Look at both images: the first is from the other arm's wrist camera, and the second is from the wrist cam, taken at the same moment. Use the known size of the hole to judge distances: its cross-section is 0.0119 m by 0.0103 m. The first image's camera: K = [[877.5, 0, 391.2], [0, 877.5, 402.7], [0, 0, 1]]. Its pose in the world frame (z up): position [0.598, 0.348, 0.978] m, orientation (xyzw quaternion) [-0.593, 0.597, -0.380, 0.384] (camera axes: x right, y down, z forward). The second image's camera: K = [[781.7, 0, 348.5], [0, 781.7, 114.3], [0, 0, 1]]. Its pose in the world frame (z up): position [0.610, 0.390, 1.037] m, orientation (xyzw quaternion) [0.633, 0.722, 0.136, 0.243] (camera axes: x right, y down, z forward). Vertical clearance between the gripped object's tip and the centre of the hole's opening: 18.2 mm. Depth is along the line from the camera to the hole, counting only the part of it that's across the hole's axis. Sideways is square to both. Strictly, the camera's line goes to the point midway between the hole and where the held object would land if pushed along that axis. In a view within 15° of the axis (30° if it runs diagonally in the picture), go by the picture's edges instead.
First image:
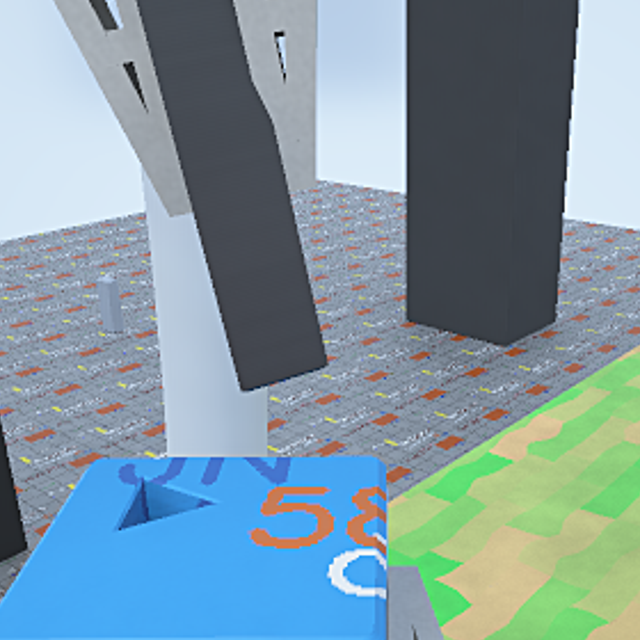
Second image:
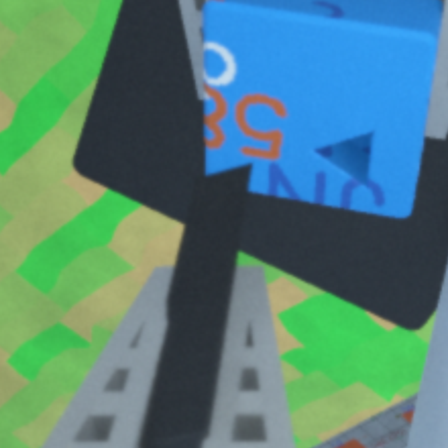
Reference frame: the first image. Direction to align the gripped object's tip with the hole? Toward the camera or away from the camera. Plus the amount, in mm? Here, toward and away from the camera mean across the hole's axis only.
Away, 7.9 mm
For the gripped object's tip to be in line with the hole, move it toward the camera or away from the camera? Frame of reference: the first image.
Away
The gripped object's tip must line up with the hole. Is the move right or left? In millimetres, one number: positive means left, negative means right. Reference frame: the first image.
14.6
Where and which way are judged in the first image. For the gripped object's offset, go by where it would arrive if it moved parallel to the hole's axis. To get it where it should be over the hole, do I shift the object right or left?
left
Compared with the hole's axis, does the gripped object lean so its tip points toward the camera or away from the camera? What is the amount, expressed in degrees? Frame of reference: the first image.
Toward, 6.6°
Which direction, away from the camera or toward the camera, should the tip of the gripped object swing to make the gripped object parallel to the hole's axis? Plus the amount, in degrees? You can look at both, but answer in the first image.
Away, 6.6°
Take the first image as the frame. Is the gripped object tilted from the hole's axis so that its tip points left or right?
Right
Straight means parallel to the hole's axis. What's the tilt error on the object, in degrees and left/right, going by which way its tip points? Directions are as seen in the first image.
9.3° right
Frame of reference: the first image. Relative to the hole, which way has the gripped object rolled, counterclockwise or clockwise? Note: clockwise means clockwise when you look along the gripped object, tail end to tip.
Clockwise
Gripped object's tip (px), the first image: (279,375)
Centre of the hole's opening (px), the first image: (159,501)
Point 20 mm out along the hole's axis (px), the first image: (138,345)
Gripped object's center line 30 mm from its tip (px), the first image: (205,80)
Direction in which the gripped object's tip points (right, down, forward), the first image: [0.19, 0.92, 0.34]
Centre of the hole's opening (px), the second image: (350,157)
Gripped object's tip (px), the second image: (232,181)
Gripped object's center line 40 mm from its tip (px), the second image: (189,408)
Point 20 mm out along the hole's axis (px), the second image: (327,228)
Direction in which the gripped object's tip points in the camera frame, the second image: [0.00, -0.59, 0.81]
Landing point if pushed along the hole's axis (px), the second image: (263,122)
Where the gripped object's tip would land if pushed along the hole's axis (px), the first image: (288,520)
